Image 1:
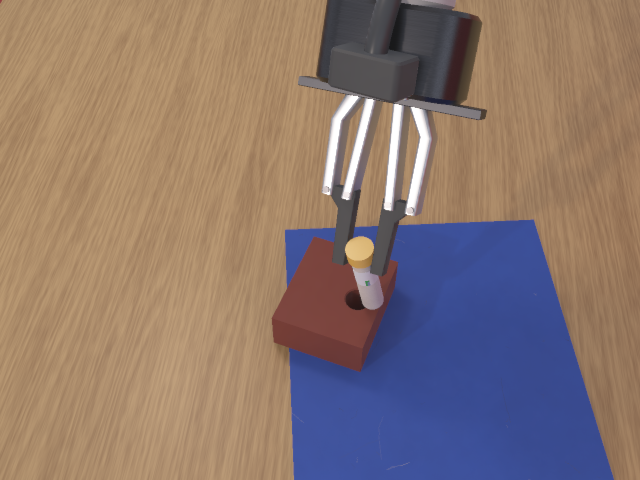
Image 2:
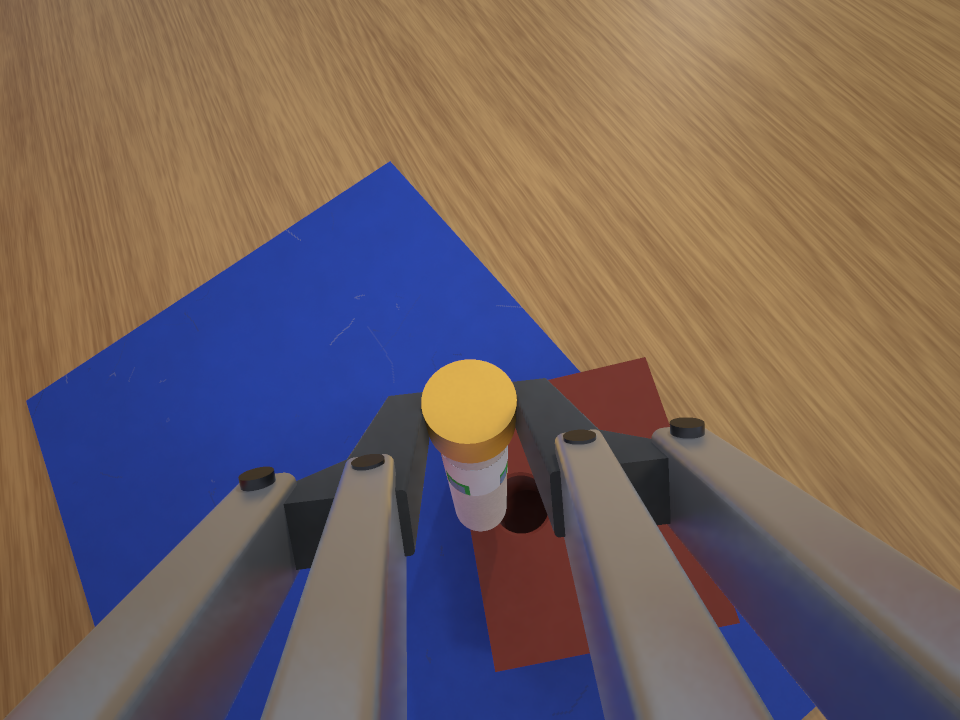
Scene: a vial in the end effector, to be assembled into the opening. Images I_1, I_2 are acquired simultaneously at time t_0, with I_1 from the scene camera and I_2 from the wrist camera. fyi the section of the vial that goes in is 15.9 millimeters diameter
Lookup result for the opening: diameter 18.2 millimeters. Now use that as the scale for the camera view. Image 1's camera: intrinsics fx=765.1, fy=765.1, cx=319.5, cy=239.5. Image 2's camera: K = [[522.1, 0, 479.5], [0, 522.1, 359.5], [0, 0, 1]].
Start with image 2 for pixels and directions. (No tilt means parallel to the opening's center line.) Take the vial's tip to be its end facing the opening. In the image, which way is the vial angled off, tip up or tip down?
Tip down
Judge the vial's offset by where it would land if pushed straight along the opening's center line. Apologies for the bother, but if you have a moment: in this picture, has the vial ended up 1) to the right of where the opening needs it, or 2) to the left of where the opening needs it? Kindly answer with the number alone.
2
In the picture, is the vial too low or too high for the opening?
It's too low in the picture.
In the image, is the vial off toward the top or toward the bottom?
Bottom
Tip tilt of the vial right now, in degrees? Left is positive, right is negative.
+7°
